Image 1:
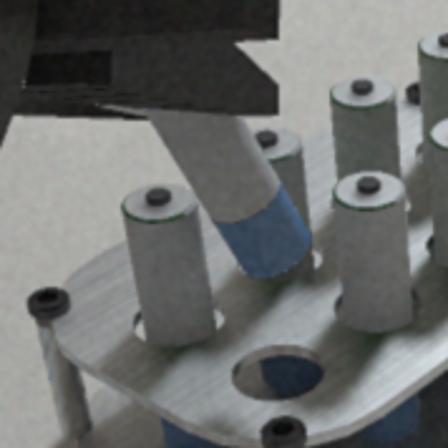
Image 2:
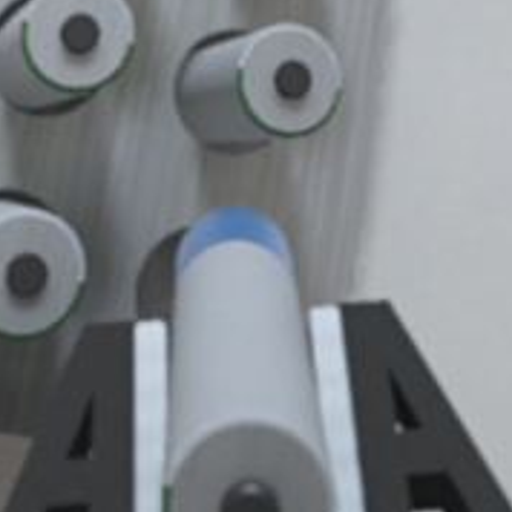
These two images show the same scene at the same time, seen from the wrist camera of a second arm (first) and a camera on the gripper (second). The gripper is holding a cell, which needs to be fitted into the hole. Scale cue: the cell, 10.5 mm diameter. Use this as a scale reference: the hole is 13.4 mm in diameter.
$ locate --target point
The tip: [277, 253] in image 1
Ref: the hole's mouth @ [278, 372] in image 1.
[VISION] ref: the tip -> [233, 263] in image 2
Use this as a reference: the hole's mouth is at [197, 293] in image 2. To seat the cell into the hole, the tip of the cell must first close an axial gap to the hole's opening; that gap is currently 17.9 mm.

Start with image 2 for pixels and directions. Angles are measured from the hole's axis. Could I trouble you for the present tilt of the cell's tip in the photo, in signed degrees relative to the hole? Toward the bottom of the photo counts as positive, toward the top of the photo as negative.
-13.9°
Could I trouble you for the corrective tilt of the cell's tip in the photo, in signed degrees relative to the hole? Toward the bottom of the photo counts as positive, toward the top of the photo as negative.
+13.9°
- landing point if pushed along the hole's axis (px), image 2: [188, 251]
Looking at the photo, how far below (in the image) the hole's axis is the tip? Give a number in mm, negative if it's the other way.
-4
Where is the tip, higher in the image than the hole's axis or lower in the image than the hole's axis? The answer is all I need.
higher
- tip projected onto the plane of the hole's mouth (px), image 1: [289, 355]
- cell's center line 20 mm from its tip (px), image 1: [211, 143]
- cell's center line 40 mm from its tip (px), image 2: [247, 475]
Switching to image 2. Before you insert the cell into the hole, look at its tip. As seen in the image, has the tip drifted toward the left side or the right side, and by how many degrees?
The right side, 13.5 degrees
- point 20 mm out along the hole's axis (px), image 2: [250, 313]
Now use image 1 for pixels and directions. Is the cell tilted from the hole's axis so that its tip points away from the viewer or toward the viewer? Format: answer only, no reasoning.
away
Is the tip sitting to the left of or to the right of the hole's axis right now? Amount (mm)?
right, 2 mm
